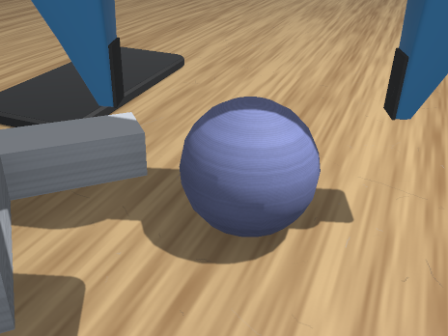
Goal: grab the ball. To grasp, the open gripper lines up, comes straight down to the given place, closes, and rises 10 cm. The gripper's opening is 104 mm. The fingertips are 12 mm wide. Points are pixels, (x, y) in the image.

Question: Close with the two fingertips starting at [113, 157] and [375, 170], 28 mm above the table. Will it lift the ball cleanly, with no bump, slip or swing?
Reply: Yes
